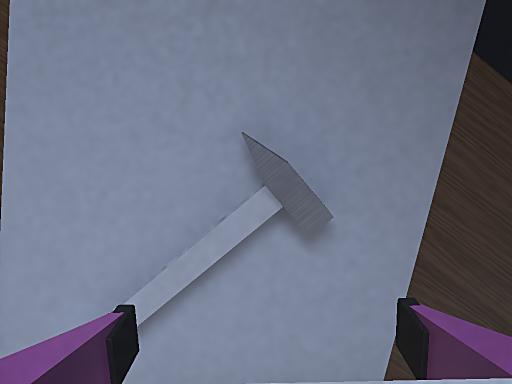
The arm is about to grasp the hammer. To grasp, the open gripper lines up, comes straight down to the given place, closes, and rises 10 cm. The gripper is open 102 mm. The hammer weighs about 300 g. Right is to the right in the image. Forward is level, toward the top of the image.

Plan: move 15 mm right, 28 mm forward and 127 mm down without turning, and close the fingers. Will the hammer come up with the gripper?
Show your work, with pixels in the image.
Open fingertips: [213, 196] and [354, 191]
Their height above the table: 11 mm
Way in: clear.
The fingers overlap it by 11 mm from their tips.
Width at the pads: 63 mm
Once gripped, the pads press on it about 10° from head-on.
Weight: about 300 g
Center of mass: [269, 202], 12 mm horizontally from the middle of where it's gripped
The pads can hold that.
Answer: Yes
